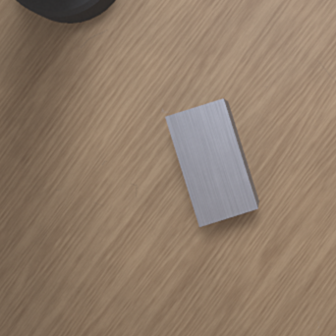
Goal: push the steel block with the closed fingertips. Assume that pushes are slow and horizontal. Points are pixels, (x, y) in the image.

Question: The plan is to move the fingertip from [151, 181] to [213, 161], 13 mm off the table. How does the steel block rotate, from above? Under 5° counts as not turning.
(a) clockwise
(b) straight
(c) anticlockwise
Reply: b

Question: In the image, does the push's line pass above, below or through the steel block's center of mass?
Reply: Through it

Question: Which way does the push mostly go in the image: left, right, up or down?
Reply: right
